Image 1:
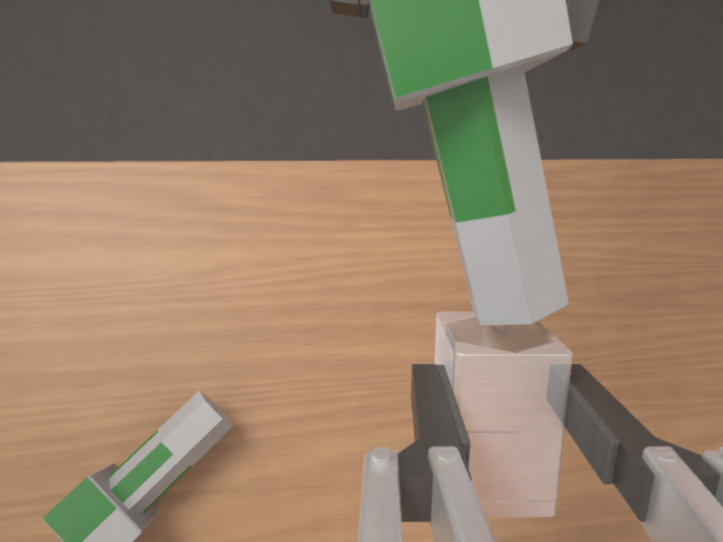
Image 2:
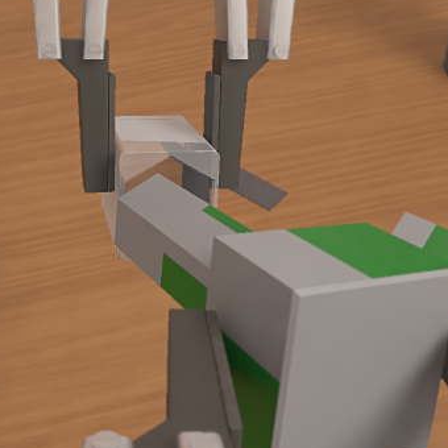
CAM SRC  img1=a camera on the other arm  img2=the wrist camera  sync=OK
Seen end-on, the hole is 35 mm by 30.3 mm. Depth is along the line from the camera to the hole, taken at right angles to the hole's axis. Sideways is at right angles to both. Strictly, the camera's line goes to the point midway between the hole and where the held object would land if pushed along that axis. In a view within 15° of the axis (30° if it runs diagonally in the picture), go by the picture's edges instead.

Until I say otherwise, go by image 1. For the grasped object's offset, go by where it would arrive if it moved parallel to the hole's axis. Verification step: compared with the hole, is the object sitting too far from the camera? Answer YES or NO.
YES
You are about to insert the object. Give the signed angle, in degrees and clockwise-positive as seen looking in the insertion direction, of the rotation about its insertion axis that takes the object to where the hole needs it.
-4°
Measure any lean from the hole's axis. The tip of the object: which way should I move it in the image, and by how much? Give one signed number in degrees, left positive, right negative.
15°
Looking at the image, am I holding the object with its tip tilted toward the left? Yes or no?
No
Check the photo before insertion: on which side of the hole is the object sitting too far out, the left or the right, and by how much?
The right, 5.8 mm
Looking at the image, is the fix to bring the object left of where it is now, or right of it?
The fix is to bring it left.
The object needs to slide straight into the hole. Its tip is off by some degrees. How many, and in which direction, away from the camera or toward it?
5 degrees, away from the camera.
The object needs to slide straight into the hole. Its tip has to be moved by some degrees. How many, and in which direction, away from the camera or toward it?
5 degrees, toward the camera.
